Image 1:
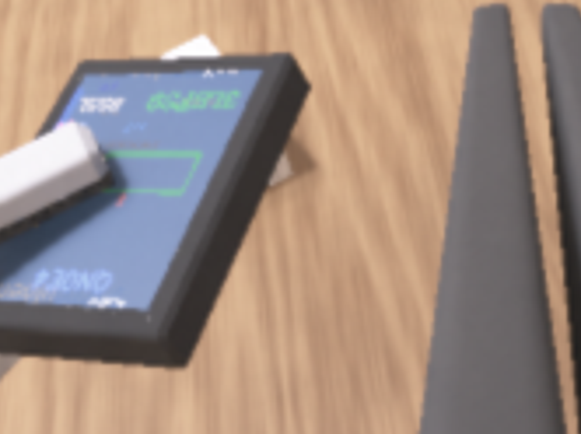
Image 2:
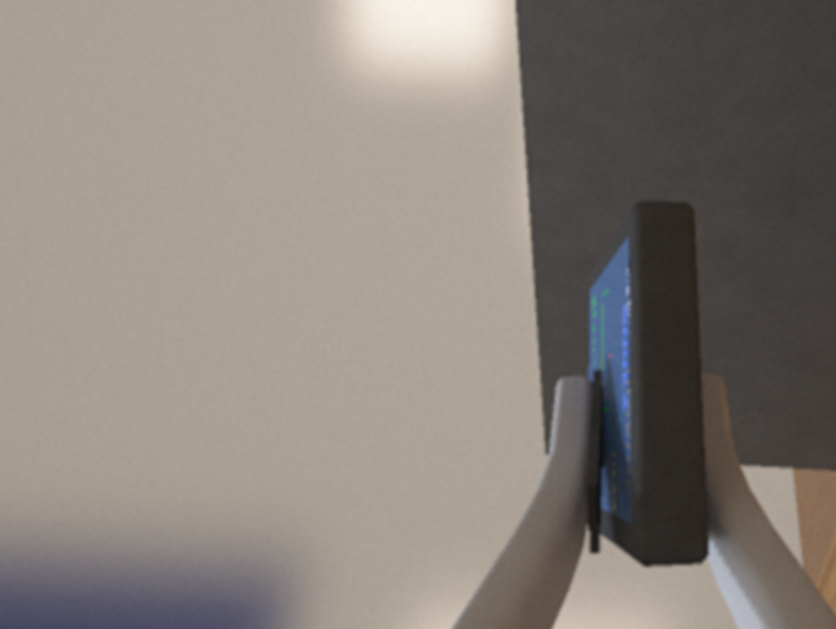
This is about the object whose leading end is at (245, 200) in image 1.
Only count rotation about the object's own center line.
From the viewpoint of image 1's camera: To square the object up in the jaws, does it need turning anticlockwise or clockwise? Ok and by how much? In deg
10 deg clockwise
